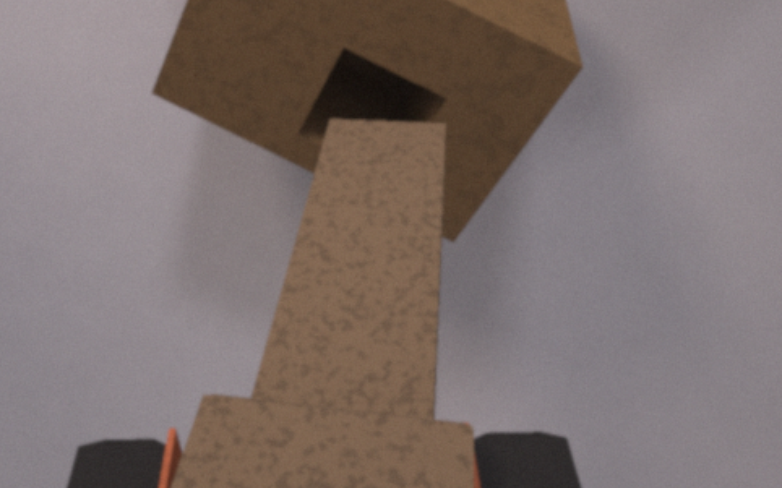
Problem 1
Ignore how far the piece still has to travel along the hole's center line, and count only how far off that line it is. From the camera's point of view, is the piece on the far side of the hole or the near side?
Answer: The far side

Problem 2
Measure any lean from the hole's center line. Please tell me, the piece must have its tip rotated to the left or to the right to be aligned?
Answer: To the right.

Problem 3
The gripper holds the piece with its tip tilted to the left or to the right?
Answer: The tip is tilted to the left.

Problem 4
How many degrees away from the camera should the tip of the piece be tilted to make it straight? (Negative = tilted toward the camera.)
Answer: 2°

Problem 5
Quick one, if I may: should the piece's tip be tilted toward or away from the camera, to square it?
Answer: Away

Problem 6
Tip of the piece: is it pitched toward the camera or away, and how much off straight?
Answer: Toward, 2°

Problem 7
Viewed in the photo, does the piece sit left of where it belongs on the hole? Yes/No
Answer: No

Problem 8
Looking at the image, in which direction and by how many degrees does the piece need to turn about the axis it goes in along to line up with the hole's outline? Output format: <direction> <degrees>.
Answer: clockwise 27

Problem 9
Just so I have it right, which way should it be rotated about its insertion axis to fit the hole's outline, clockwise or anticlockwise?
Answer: Clockwise

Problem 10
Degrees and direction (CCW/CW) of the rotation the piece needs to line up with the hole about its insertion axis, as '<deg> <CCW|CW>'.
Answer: 27 CW
